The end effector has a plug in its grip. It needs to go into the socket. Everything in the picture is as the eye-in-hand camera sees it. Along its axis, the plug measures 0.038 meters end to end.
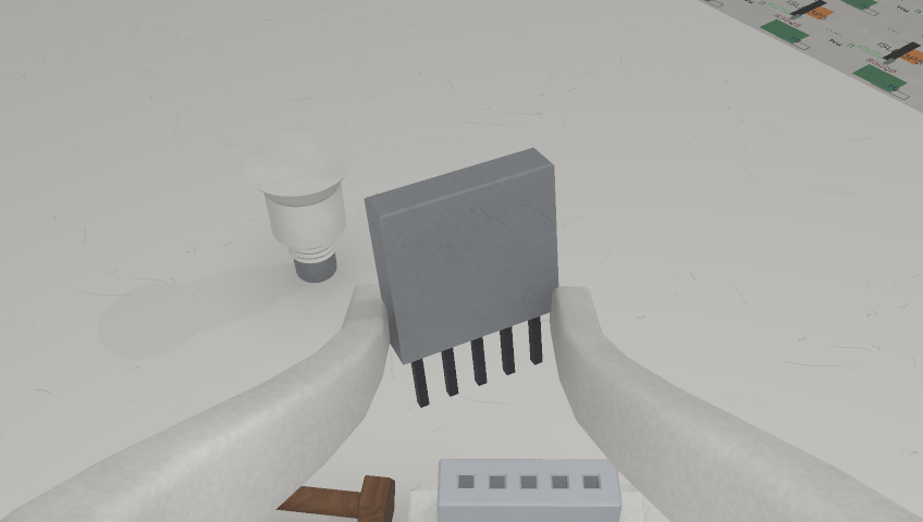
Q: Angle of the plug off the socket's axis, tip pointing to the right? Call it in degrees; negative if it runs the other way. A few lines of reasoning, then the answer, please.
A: Tip at (481, 381)
30 mm back along its center line: (465, 227)
If it were straight, that would be at (480, 240)
The difference has a component of 16.0 px to the left
At about 7.02 px/mm, that's 16.0 / 7.02 = 2.3 mm
Its back end leans asin(2.3 / 30) = 4° that way, so its tip points to the right
Answer: 4

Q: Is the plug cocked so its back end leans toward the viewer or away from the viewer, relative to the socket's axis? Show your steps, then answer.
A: If it were straight, the plug would be seen about 41° from end-on
It's seen about 47° from end-on
Its back end leans 47 - 41 = 6° away from the viewer, so its tip points toward the viewer
Answer: Away

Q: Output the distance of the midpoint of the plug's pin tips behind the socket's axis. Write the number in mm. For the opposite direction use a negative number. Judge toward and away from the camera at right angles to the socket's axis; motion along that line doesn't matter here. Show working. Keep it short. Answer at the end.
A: Tip at (481, 381), socket at (528, 480)
Gap along the axis ≈ 12.2 mm
Pushed straight in, it lands at (481, 429)
Its miss has a component of 50.0 px away from the viewer
Scale that way ≈ 4.89 px/mm
Offset = 50.0 / 4.89 = 10.2 mm
Answer: 10.2

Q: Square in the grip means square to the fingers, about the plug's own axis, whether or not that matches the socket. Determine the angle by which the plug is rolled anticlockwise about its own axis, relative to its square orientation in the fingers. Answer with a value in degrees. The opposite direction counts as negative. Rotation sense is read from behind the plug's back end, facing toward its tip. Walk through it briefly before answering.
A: Across its tip, its midline runs from (419, 405) to (540, 359)
Square in the fingers, that would run from (414, 385) to (548, 378)
So it's rolled about 25° anticlockwise
Answer: 25

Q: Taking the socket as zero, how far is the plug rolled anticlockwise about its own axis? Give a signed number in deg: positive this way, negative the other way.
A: 25

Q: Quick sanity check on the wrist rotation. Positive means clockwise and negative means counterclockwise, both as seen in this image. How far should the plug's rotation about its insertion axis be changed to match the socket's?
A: 25°

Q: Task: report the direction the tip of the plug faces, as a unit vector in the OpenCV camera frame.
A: [0.09, 0.81, 0.57]

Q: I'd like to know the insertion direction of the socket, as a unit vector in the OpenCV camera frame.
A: [0.02, 0.75, 0.66]

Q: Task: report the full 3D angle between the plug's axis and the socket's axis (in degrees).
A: 7 deg

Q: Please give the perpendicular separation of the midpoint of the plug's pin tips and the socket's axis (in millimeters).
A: 13.0 mm
